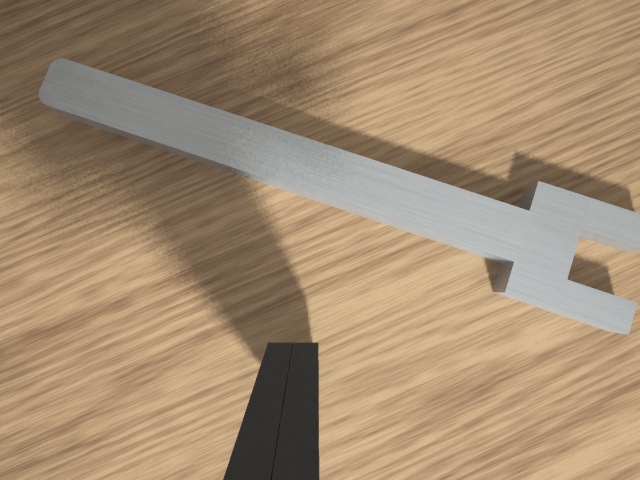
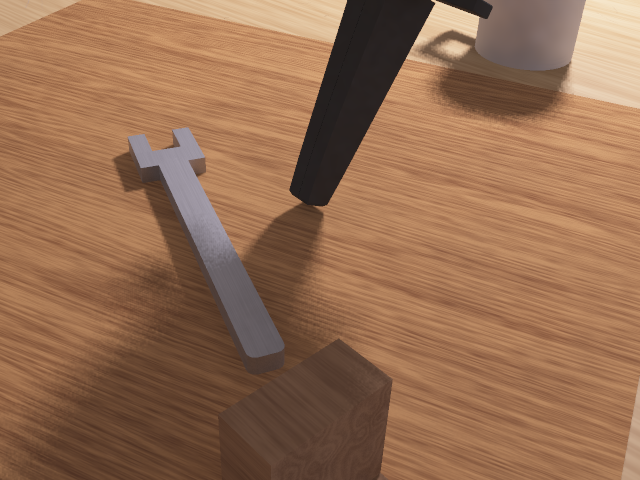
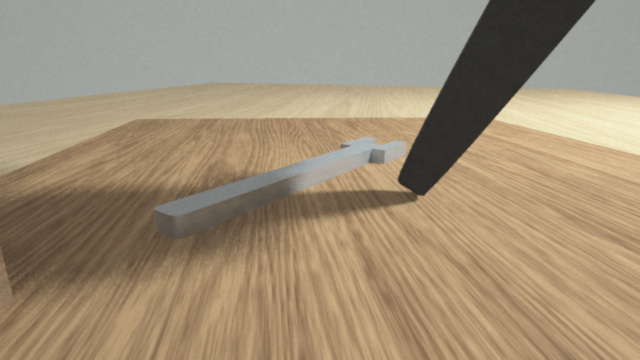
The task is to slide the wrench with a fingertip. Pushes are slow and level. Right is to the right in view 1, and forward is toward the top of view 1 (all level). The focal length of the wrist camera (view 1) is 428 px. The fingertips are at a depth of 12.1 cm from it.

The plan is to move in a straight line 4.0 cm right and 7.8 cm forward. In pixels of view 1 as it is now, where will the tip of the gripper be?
(429, 93)

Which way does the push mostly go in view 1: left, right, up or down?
up

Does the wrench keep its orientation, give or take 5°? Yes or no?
No
